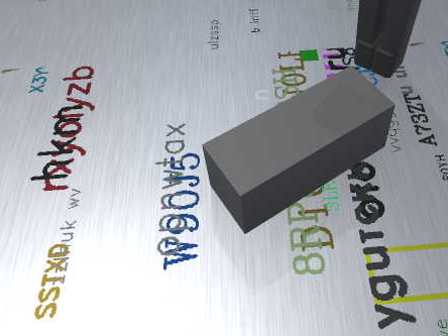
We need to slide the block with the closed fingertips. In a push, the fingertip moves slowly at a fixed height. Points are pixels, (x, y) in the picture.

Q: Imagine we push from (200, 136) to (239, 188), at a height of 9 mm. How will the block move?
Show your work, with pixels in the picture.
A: In the picture, it goes mostly down.
The center of mass is at (300, 145). Projected to the push's height, it's at (300, 152).
The push's line passes left of the center of mass.
Pushing down, left of the center of mass, turns it counterclockwise.
Answer: It slides, and turns counterclockwise by about 30° (seen from above).
